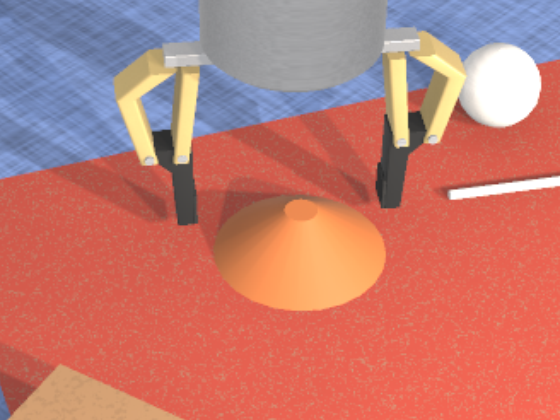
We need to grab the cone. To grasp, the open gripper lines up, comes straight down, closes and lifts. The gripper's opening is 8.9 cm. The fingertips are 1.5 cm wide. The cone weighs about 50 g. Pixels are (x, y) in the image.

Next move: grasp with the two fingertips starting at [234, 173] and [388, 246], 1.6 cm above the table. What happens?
It slips out of the fingers as they lift.
